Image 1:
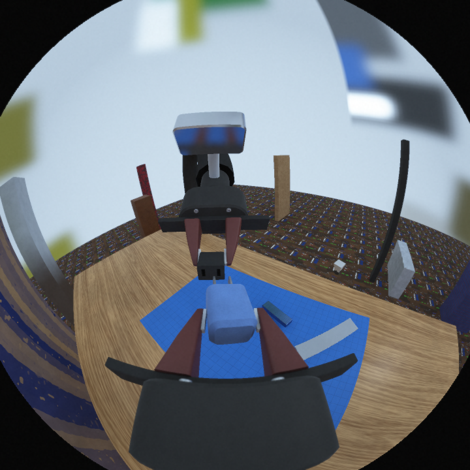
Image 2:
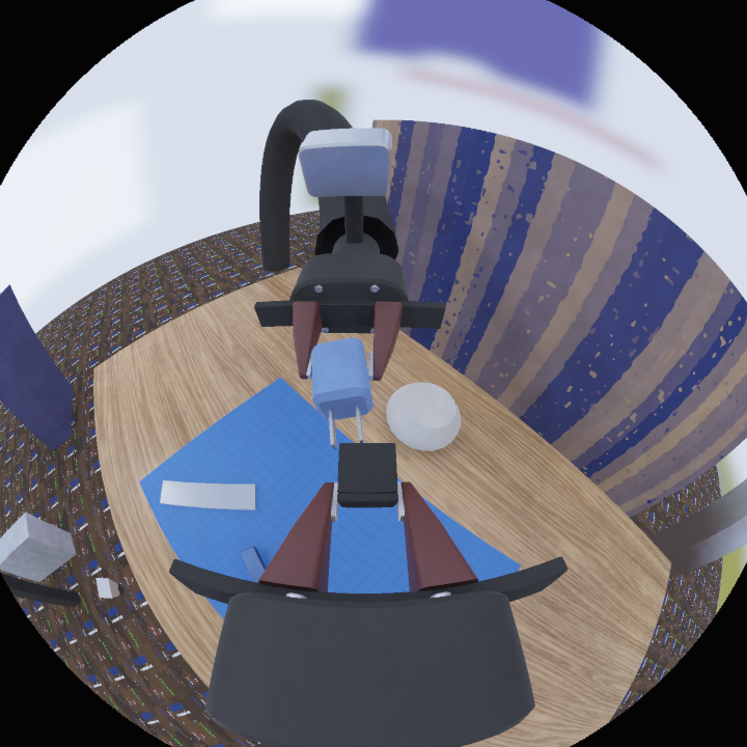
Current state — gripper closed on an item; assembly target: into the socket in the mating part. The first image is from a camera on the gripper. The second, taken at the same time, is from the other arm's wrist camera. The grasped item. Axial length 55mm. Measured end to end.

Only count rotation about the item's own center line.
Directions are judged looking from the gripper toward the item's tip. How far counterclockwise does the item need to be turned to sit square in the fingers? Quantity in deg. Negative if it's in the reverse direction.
7
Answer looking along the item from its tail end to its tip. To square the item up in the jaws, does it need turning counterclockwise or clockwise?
Counterclockwise
